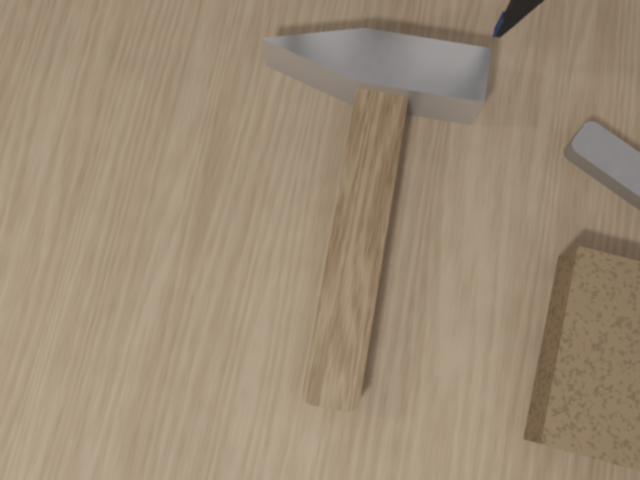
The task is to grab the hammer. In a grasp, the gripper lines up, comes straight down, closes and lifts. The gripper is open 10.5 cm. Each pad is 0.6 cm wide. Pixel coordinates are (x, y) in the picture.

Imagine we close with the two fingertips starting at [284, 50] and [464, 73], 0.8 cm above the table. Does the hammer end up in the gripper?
No.
